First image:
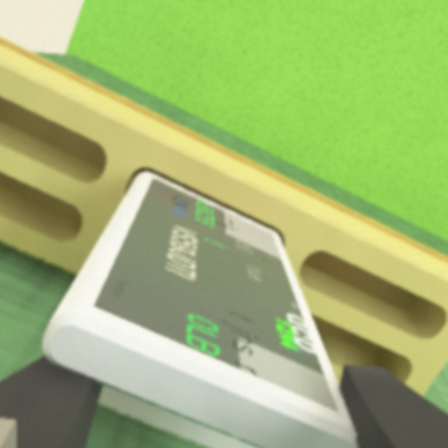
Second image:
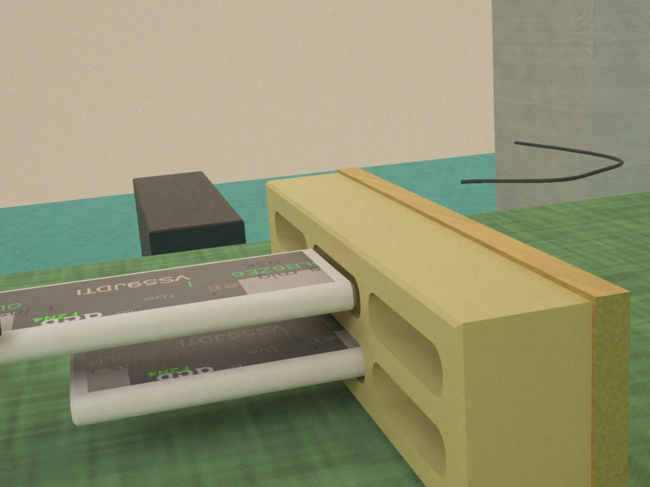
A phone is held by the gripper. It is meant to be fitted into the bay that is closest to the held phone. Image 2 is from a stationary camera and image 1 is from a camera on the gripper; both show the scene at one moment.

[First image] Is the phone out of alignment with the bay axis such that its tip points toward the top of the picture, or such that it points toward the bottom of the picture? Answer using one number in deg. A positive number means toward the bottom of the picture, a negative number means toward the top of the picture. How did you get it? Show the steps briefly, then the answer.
Tip at [207, 215]
50 mm back along its center line: [207, 265]
If it were straight, that would be at [206, 264]
The difference has a component of 0.4 px toward the bottom of the picture
At about 4.08 px/mm, that's 0.4 / 4.08 = 0.1 mm
Its tail end leans asin(0.1 / 50) = 0° that way
=> 0
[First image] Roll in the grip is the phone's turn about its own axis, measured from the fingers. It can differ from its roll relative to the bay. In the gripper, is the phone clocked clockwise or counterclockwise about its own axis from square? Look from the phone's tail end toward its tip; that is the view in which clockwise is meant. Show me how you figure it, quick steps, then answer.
Across its tip, its midline runs from [138, 183] to [273, 246]
Square in the fingers, that would run from [133, 208] to [281, 222]
So it's rolled about 20° clockwise
=> clockwise
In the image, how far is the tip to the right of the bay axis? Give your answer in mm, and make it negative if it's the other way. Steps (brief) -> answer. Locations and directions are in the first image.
Tip at [207, 215], bay at [206, 217]
Gap along the axis ≈ 0.2 mm
Pushed straight in, it lands at [207, 214]
Its miss has a component of 0.9 px right
Scale that way ≈ 3.23 px/mm
Offset = 0.9 / 3.23 = 0.3 mm
=> 0.3
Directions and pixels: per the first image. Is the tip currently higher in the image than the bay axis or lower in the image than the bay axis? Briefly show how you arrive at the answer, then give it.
Tip at [207, 215], bay at [206, 217]
Gap along the axis ≈ 0.2 mm
Pushed straight in, it lands at [207, 214]
Its miss has a component of 2.6 px toward the top of the picture
Scale that way ≈ 3.19 px/mm
Offset = 2.6 / 3.19 = 0.8 mm
=> higher
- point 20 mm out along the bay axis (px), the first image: [205, 234]
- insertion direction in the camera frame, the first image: [0.02, -0.40, 0.92]
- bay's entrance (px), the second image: [334, 278]
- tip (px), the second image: [333, 276]
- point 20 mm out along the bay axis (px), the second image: [273, 287]
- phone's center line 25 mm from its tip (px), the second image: [256, 287]
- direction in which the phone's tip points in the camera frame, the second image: [0.96, -0.13, 0.25]
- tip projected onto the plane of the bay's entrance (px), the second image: [334, 276]
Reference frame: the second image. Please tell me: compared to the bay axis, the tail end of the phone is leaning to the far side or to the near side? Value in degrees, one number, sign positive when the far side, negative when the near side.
0
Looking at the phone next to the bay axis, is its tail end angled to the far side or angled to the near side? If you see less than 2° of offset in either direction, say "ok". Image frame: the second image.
ok
